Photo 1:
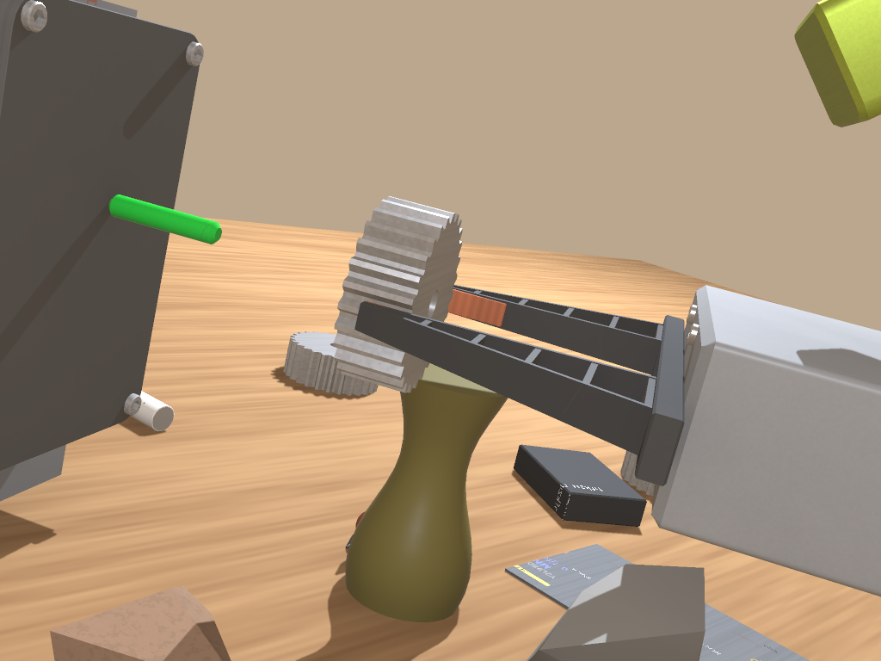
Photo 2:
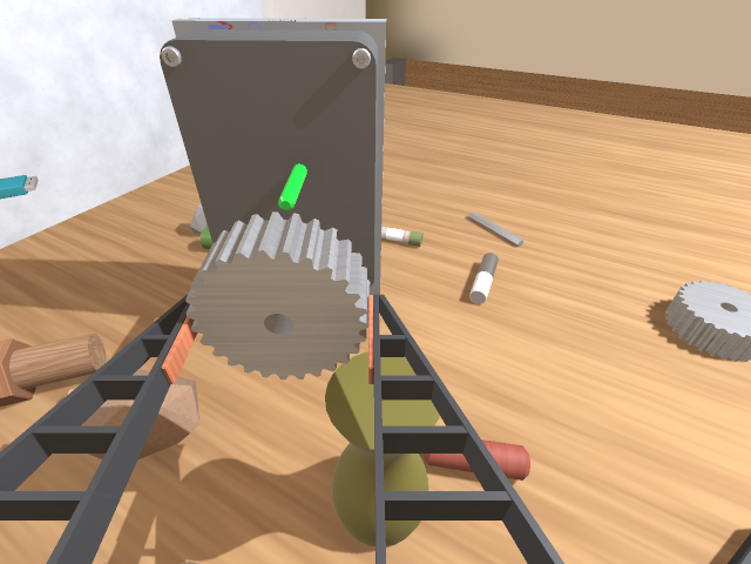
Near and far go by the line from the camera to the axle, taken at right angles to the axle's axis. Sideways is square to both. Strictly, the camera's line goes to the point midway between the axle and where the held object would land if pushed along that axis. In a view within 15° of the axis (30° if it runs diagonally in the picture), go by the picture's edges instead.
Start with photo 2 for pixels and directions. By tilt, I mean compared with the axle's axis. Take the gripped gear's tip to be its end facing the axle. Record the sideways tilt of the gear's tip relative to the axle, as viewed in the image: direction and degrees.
Left, 2°

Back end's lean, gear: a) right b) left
a

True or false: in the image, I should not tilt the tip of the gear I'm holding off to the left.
True

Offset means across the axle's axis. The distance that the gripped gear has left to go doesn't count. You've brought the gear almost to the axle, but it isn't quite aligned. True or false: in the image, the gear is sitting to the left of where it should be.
False

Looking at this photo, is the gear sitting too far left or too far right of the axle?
It's sitting too far right.

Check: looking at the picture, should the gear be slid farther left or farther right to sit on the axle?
Farther left
